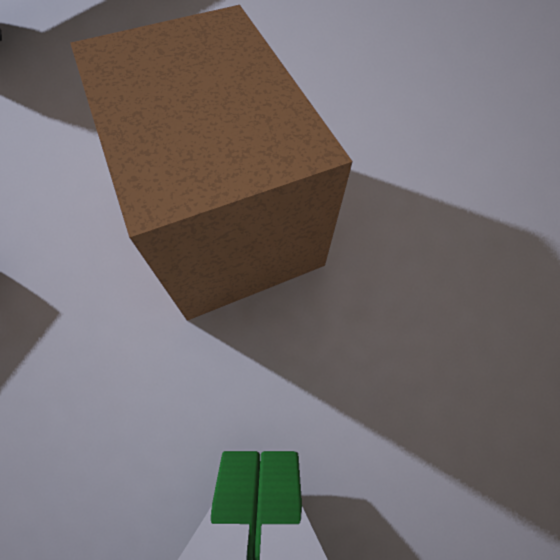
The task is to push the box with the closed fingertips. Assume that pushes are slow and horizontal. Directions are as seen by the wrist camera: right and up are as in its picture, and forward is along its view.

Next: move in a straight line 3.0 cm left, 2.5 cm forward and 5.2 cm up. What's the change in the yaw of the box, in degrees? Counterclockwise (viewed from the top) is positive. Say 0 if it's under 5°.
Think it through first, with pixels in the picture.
The push goes from (260, 460) to (176, 269).
In the picture, it goes mostly up.
The center of mass is at (212, 167). Projected to the push's height, it's at (220, 203).
The push's line passes left of the center of mass.
Pushing up, left of the center of mass, turns it clockwise.
Answer: -16

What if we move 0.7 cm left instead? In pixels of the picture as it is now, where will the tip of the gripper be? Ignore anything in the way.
(235, 460)

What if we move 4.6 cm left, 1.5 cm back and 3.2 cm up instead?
(50, 354)
